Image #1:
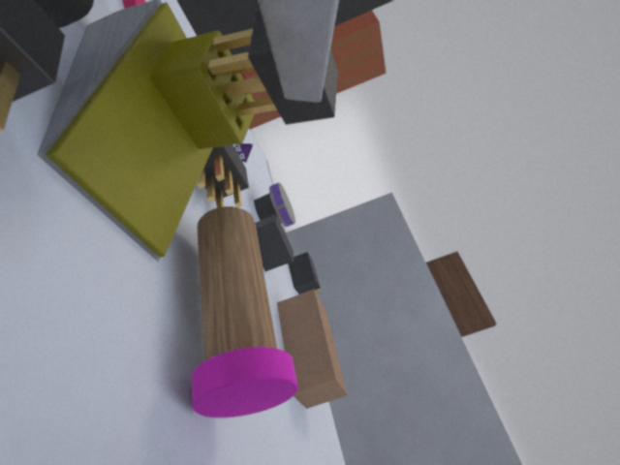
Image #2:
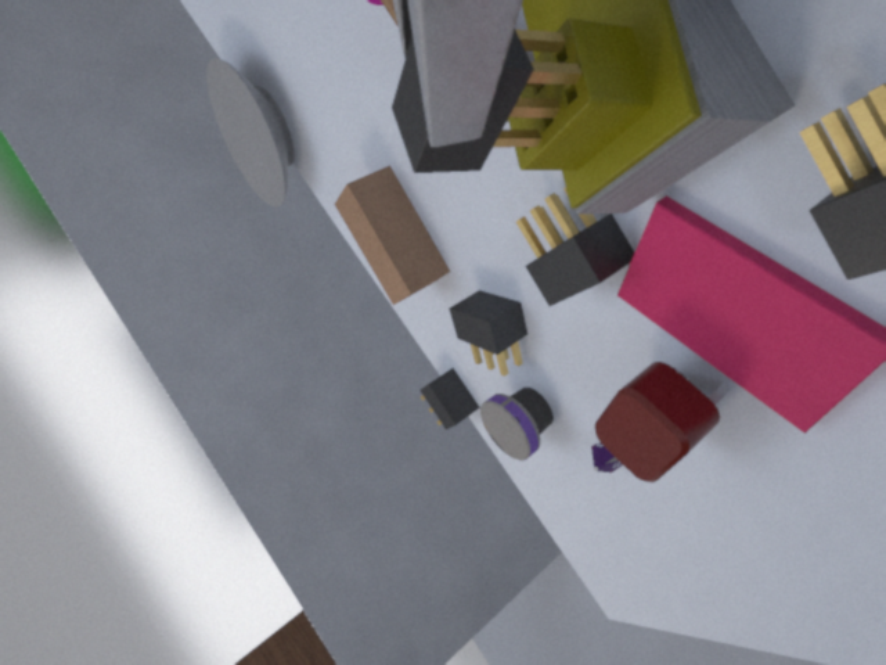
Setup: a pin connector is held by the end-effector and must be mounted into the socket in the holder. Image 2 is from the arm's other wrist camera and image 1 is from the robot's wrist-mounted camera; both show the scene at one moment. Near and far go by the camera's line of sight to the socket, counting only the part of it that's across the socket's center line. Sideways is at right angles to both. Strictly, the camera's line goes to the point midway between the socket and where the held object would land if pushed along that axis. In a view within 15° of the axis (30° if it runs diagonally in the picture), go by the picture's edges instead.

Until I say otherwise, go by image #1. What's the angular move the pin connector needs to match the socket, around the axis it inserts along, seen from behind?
12 degrees clockwise
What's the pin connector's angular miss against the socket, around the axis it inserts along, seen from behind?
12 degrees counterclockwise
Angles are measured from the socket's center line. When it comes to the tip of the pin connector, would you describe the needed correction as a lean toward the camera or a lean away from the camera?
Away
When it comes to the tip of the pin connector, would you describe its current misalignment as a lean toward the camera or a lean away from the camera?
Toward
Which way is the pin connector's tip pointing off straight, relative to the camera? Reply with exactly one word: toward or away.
toward
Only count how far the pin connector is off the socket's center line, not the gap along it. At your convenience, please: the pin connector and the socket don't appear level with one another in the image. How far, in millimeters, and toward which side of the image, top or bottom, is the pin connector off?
Toward the top, 4 mm
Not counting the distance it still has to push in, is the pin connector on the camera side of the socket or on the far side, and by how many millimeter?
On the camera side, 2 mm.
